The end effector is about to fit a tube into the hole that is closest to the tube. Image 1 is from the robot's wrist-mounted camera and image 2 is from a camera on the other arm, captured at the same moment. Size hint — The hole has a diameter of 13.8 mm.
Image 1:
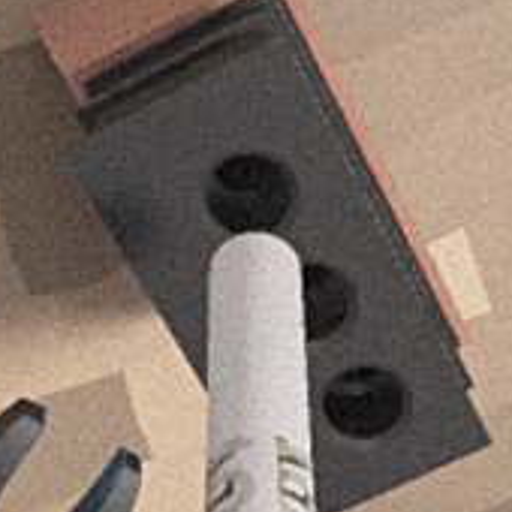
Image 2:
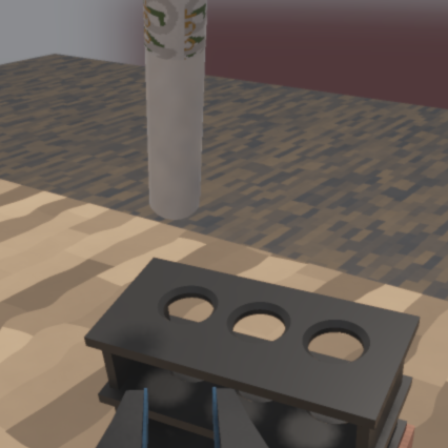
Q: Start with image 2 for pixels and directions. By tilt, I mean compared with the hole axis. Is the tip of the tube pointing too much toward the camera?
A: No
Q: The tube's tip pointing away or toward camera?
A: away
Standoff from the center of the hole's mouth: 31.2 mm
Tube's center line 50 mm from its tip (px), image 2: (175, 14)
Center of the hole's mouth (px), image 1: (248, 199)
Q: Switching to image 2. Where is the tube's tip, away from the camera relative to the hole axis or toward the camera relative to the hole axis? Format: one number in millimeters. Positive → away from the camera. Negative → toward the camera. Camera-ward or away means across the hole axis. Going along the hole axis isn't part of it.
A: +1.3
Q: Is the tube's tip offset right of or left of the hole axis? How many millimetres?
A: Left, 0.2 mm
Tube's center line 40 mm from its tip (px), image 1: (258, 453)
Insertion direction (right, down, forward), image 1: [-0.01, -0.46, 0.89]
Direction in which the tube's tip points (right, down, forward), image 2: [0.00, 0.65, 0.76]
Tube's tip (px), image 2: (174, 204)
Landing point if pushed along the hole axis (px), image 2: (186, 301)
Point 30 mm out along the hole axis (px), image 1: (251, 272)
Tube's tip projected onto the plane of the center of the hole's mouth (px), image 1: (251, 192)
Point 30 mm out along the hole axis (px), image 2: (176, 210)
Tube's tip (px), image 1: (255, 267)
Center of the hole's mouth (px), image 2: (187, 304)
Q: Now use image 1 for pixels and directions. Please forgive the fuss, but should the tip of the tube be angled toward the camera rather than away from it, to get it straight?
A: No
